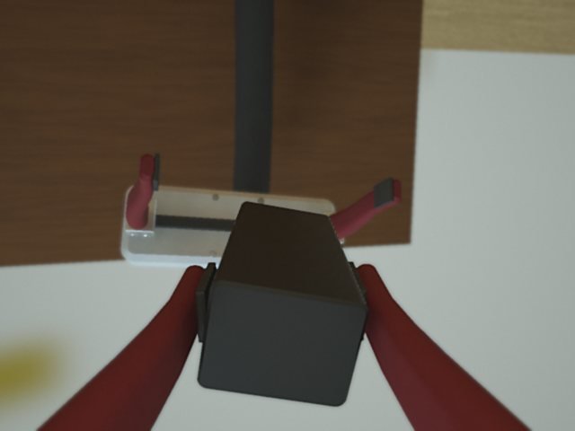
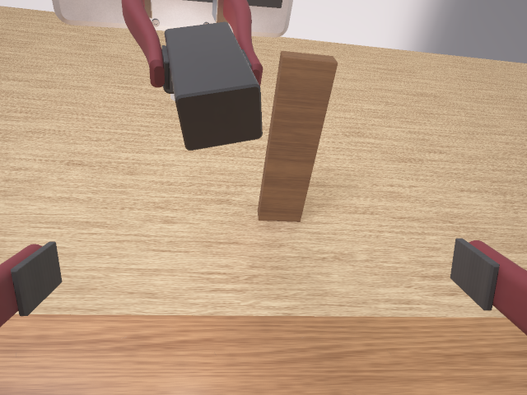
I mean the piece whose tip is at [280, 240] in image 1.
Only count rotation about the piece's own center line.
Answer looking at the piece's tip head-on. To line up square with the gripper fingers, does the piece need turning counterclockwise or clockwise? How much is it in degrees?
11° clockwise
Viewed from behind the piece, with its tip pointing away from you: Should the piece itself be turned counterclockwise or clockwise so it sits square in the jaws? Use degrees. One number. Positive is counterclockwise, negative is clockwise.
+11
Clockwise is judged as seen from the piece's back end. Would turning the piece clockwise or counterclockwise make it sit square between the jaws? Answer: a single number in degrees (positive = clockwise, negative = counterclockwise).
-11
